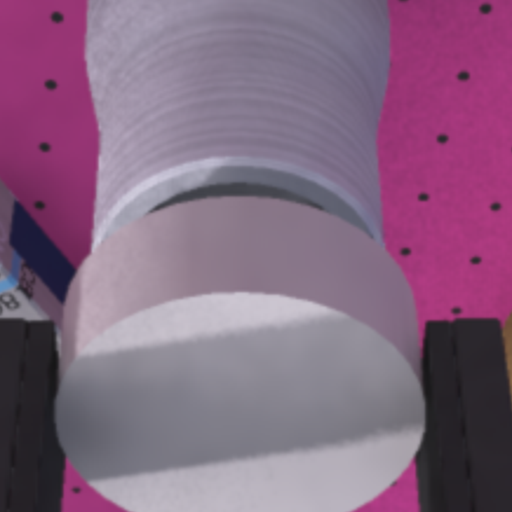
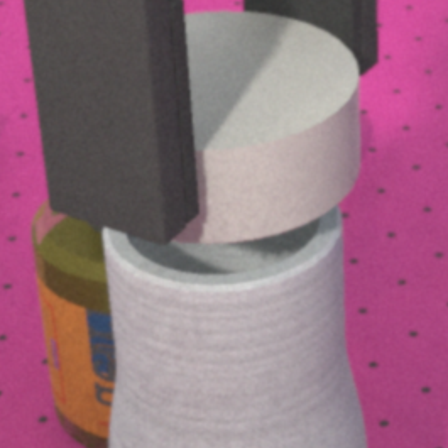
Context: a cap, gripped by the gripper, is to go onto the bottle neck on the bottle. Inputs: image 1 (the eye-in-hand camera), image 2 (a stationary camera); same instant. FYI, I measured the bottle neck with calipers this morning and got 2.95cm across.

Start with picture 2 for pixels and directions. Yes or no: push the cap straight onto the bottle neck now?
Yes. It's lined up and straight, so slide it straight on.
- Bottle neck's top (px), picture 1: (238,275)
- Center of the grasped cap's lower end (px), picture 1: (240,327)
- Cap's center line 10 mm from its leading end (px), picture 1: (240,404)
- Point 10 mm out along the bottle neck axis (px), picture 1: (238,347)
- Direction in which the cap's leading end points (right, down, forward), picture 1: [-0.02, -0.78, 0.63]
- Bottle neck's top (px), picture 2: (222,219)
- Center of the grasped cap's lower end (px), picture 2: (219,167)
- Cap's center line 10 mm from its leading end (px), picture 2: (214,94)
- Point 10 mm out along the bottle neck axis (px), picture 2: (217,149)
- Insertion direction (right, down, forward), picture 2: [0.02, 0.83, 0.55]
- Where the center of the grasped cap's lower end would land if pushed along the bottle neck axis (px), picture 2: (222,218)
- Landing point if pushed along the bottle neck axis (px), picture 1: (240,274)
